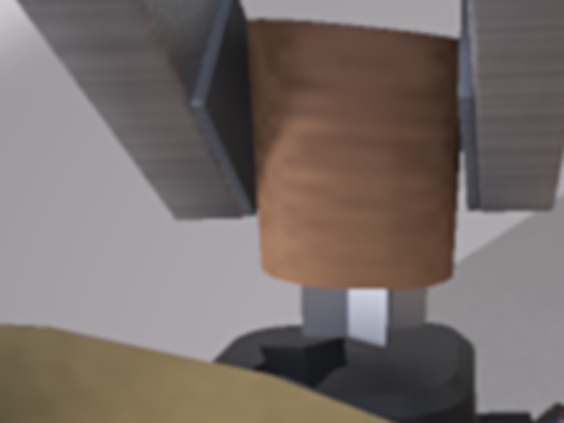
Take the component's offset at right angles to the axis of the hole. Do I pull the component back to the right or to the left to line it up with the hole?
left
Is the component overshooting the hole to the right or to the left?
right
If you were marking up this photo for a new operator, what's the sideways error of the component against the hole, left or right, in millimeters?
Right, 6.8 mm
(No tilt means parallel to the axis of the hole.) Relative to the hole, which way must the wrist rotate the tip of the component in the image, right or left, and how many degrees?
Right, 6.0 degrees
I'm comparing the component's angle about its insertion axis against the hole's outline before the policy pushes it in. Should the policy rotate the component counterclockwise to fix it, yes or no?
No.
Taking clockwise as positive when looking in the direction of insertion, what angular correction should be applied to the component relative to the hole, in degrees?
12.1°
